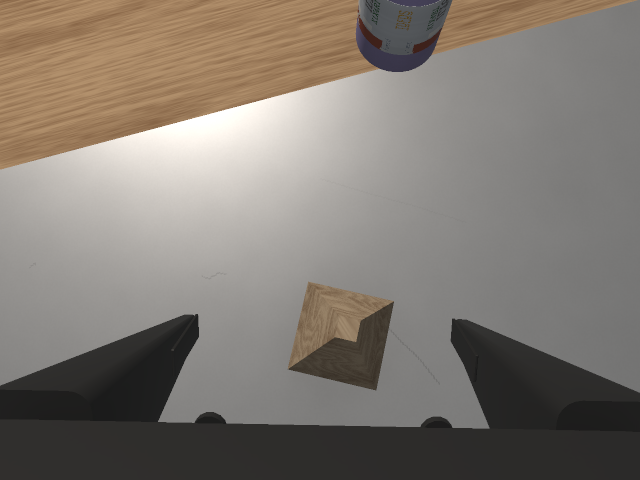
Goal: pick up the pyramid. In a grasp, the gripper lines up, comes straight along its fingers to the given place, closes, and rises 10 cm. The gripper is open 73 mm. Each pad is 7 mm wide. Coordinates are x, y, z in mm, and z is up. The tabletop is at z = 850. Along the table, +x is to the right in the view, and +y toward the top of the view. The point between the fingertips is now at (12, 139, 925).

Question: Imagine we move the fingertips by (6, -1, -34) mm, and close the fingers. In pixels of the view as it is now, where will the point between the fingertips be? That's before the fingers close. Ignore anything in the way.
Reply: (341, 336)

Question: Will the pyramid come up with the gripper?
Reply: Yes.

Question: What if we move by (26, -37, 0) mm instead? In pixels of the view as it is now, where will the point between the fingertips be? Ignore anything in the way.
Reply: (418, 464)

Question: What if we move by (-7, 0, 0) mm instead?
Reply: (299, 327)

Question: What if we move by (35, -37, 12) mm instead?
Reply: (463, 475)

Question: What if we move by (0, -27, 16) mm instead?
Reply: (324, 433)
